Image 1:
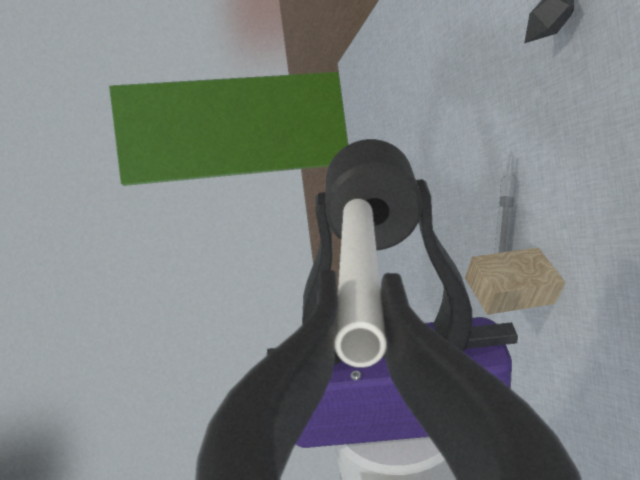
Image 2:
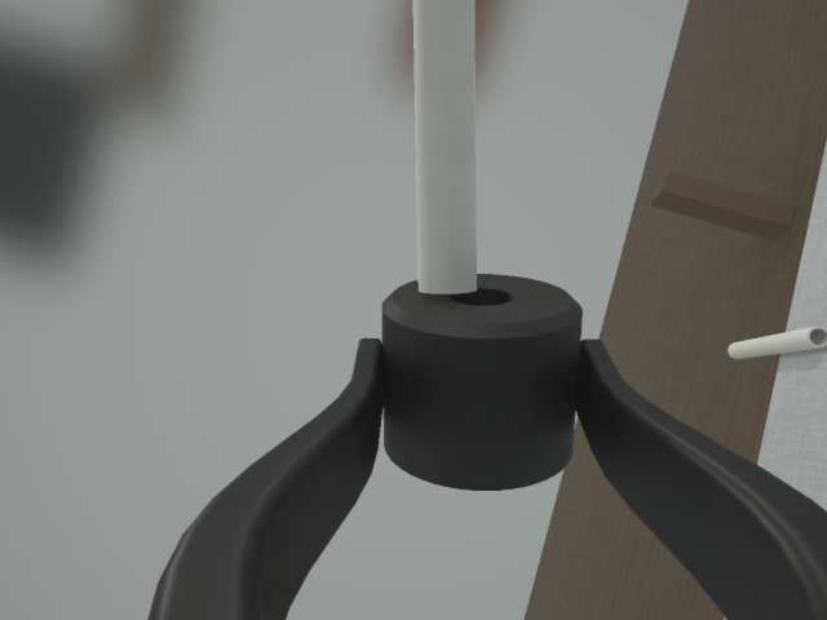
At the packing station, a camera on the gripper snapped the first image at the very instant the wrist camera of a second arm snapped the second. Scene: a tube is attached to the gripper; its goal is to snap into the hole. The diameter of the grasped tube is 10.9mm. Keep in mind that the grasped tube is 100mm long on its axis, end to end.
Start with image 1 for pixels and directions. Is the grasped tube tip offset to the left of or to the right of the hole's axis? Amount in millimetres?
6.2 mm left
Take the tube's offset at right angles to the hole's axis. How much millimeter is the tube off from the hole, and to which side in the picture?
6.2 mm to the left
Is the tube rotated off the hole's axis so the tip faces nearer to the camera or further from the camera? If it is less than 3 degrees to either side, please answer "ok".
further
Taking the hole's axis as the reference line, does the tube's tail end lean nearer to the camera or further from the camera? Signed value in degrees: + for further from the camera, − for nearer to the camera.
-9
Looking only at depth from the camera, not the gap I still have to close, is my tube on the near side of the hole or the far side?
It's on the near side.
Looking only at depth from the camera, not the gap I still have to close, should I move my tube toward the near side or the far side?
Toward the far side.
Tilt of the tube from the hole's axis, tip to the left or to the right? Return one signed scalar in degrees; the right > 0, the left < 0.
1
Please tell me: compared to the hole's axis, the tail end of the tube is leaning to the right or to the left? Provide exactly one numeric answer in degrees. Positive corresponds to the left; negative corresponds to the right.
1
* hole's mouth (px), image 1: [374, 212]
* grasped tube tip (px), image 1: [357, 212]
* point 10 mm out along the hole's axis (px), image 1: [376, 223]
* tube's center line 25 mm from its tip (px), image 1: [358, 233]
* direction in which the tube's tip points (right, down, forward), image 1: [0.07, -0.34, 0.94]
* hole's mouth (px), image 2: [481, 296]
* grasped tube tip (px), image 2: [447, 290]
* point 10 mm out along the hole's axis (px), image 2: [482, 243]
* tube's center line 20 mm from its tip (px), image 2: [446, 182]
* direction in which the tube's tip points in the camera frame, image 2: [0.02, 0.99, 0.15]
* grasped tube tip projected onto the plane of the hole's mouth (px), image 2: [447, 295]
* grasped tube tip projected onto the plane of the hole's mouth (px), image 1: [357, 211]
